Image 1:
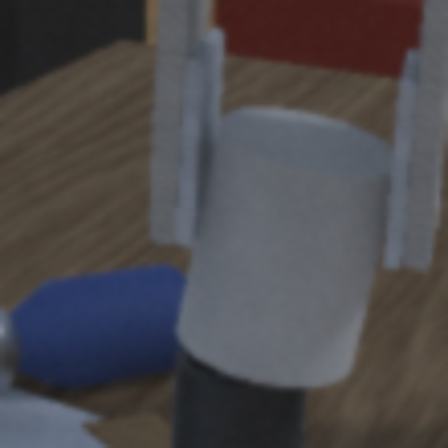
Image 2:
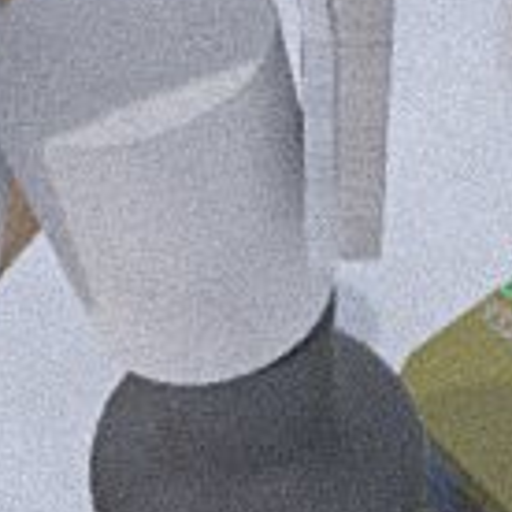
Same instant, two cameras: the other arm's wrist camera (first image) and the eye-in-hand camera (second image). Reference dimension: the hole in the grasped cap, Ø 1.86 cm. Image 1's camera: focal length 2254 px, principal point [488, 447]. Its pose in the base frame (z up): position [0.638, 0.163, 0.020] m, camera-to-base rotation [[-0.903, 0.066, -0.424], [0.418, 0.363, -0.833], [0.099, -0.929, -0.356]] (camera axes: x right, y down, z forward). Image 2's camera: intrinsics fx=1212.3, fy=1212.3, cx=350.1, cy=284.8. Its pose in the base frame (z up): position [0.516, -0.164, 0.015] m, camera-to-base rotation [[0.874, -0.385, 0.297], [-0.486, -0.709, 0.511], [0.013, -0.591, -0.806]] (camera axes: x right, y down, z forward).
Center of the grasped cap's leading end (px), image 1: [264, 348]
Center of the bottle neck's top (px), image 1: [242, 360]
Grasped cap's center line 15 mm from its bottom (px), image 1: [288, 243]
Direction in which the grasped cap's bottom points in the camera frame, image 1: [-0.24, 0.88, 0.41]
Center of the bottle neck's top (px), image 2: [243, 296]
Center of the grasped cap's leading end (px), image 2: [211, 282]
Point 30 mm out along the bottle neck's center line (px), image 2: [219, 59]
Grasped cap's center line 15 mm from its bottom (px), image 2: [171, 168]
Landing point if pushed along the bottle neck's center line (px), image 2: [213, 294]
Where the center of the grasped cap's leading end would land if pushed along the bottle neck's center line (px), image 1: [263, 362]
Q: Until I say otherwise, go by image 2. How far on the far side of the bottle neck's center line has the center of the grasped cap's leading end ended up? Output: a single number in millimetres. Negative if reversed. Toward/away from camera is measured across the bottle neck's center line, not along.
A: 0.5
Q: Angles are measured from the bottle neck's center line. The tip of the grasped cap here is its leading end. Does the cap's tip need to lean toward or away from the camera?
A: It needs to lean away from the camera.
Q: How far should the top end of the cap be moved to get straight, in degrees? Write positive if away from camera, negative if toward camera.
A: -4°
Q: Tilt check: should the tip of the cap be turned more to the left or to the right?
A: left
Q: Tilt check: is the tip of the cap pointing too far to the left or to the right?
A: right
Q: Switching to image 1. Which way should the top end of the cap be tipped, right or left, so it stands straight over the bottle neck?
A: It should be tipped left.
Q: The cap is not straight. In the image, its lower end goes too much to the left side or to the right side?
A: left
